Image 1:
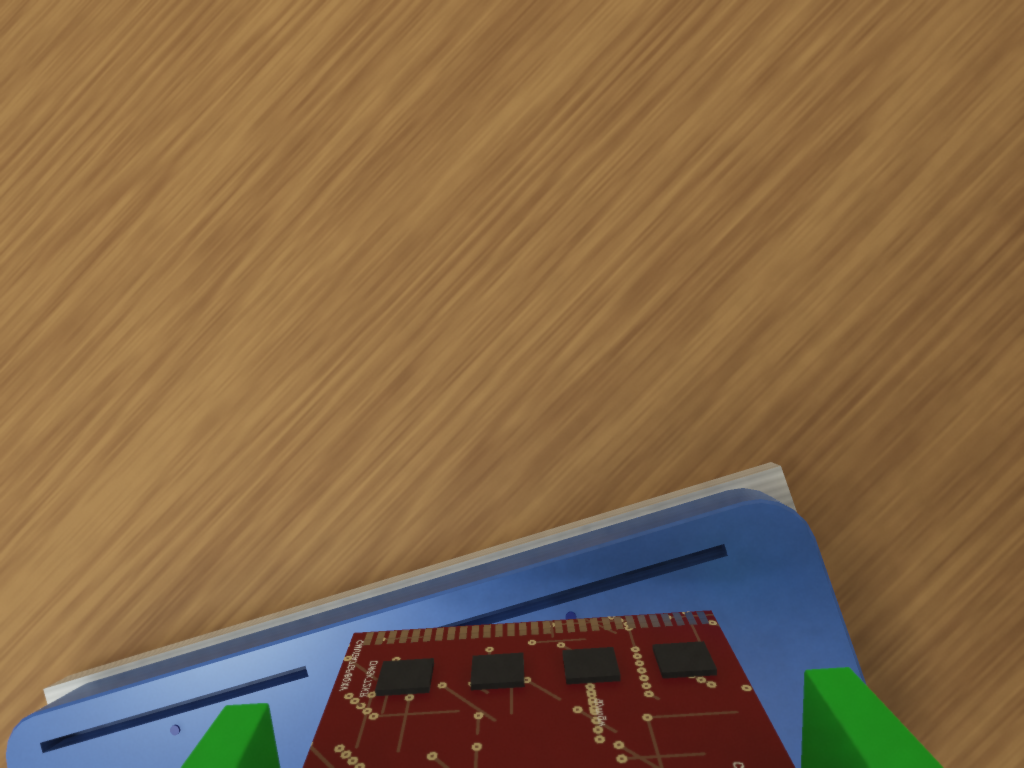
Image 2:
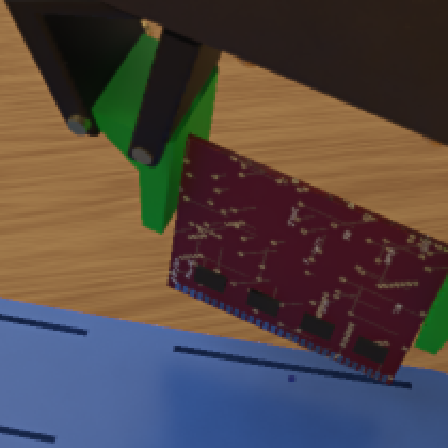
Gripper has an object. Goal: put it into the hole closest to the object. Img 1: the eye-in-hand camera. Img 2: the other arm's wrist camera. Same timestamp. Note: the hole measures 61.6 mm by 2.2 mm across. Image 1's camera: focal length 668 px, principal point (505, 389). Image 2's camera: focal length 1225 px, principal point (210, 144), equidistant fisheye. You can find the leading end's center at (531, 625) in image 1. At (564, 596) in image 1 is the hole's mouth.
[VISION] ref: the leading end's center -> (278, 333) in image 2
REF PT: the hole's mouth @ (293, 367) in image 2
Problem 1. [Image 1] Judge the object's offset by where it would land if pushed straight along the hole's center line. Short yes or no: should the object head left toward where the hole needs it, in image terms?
No
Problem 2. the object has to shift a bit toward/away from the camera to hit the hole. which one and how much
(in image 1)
toward, 2.7 mm
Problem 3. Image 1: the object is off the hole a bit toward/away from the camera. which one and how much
away, 2.7 mm
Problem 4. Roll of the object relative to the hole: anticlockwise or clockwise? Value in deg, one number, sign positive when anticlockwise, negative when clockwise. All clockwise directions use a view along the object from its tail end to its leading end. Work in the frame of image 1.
-15.1
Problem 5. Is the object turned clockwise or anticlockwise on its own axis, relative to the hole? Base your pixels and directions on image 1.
clockwise
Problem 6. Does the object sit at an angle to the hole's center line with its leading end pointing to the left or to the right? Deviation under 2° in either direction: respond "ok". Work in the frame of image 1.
left
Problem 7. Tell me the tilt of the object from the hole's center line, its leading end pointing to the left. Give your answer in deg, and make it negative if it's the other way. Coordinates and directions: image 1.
+10.4
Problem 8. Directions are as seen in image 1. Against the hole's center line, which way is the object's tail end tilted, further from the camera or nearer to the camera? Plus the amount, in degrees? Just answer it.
12.1° further
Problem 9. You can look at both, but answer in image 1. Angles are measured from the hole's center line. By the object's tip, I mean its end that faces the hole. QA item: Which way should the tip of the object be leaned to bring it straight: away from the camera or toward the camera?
The tip should be leaned 12.1° away from the camera.
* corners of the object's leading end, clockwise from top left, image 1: (359, 631), (704, 609), (704, 618), (360, 640)
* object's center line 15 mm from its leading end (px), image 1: (535, 683)
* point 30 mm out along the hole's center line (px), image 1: (553, 659)
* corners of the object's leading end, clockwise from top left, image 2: (173, 282), (388, 378), (386, 384), (170, 287)
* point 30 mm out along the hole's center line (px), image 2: (310, 284)
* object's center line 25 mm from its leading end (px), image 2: (294, 284)
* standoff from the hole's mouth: 11.6 mm
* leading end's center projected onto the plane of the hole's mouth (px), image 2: (272, 364)
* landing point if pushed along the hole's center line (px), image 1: (537, 603)
